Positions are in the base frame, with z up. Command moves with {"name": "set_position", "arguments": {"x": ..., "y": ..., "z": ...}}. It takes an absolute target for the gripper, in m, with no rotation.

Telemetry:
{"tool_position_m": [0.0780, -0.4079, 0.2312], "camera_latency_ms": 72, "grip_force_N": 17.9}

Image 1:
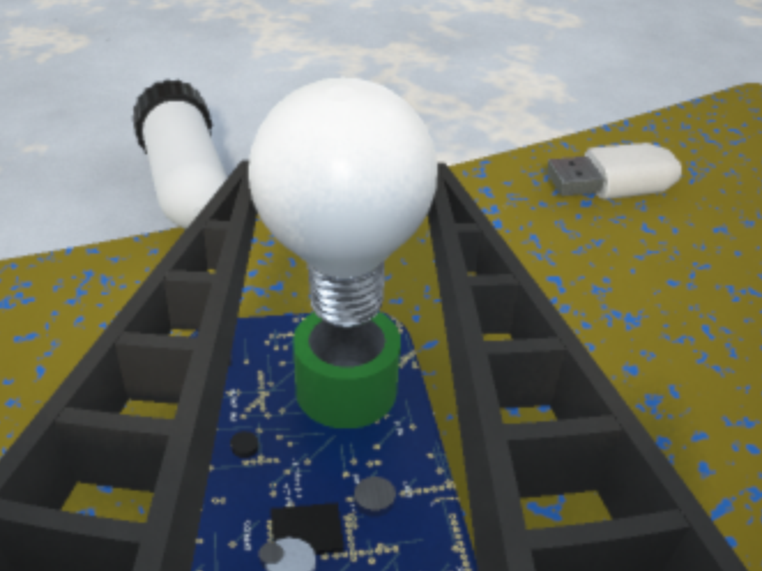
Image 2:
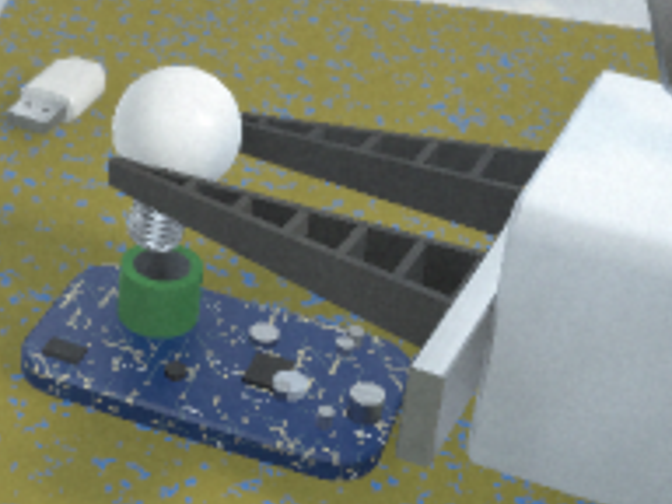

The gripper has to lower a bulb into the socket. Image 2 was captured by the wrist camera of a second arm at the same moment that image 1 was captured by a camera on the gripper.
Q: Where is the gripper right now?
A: [0.0780, -0.4079, 0.2312]
